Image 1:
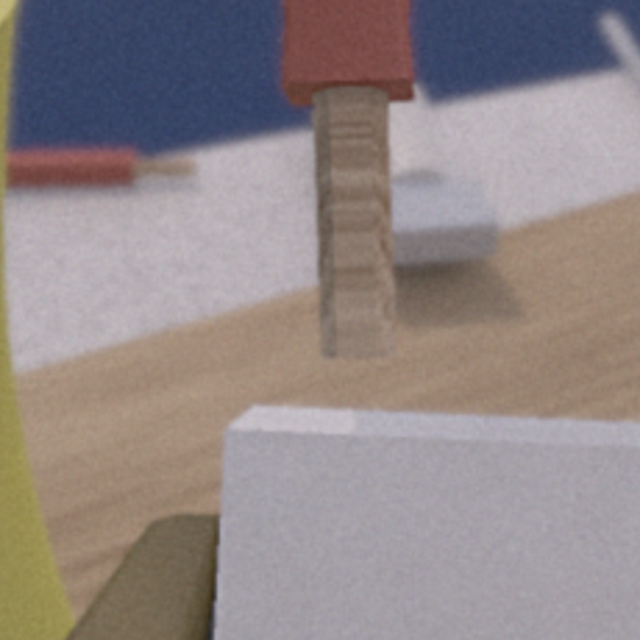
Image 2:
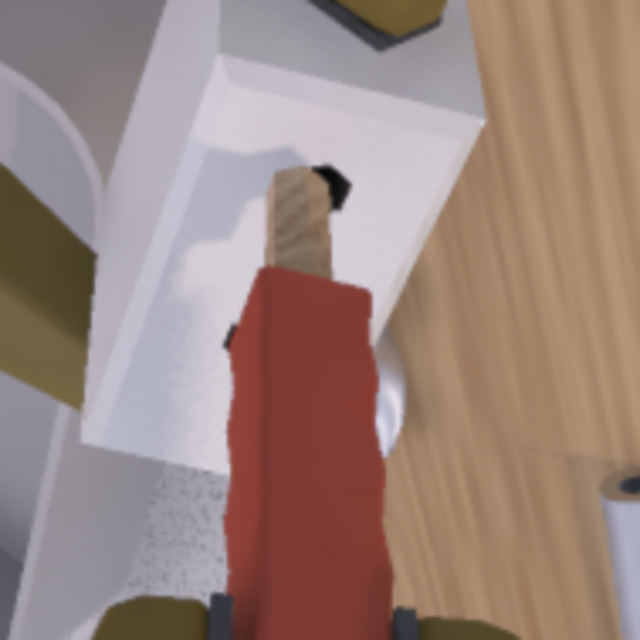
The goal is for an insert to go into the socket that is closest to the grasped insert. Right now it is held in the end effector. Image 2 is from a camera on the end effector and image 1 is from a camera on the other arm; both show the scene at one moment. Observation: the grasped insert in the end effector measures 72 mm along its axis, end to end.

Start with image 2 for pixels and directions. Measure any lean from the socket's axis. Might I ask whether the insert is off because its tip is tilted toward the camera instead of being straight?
No
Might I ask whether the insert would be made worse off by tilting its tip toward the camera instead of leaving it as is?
No
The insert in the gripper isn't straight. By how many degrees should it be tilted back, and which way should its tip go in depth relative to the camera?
5°, tip toward the camera
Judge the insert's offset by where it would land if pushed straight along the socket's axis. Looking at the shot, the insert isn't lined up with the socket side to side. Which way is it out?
Left
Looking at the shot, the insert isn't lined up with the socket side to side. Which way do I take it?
Right
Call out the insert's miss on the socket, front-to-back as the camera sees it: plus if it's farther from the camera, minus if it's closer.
-2.5 mm
